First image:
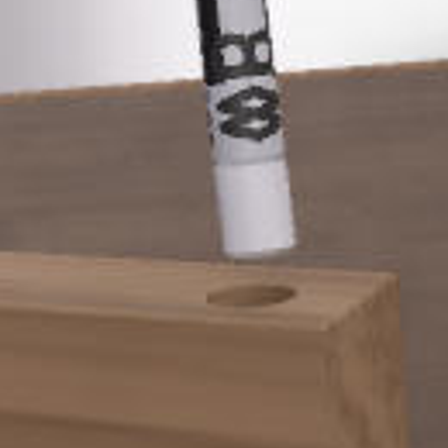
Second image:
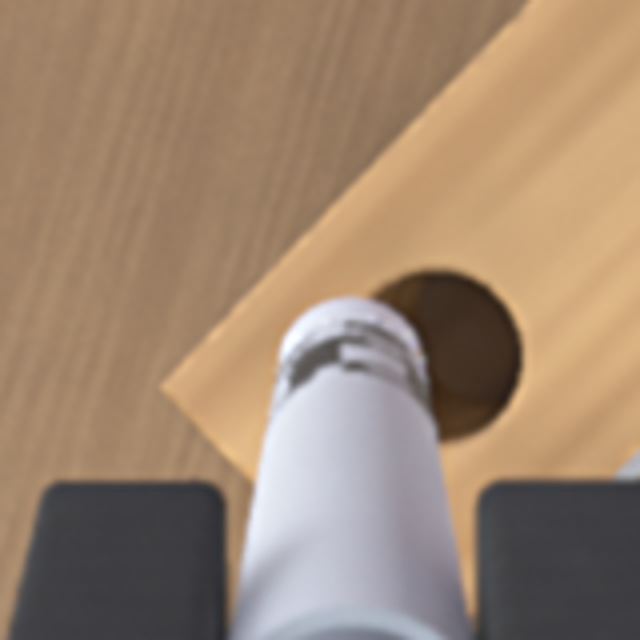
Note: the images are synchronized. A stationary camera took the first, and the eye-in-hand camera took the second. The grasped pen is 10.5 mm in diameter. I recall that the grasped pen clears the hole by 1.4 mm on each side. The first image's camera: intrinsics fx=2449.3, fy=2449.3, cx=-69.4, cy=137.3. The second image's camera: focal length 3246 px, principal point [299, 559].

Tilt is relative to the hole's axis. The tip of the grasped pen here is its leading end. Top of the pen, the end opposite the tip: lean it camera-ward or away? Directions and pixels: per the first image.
Camera-ward
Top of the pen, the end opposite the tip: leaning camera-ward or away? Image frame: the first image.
Away
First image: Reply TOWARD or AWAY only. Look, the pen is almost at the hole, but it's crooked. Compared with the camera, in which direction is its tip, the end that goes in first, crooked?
TOWARD
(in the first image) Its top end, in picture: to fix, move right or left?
right
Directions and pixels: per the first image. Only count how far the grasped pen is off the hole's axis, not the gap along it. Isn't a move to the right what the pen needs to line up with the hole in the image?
No
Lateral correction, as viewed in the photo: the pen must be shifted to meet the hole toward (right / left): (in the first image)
Left
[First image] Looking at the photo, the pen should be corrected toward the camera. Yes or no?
No
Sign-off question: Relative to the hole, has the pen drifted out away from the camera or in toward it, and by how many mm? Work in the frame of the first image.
In toward the camera, 4.9 mm
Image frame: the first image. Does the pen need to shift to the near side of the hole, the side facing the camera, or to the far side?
far
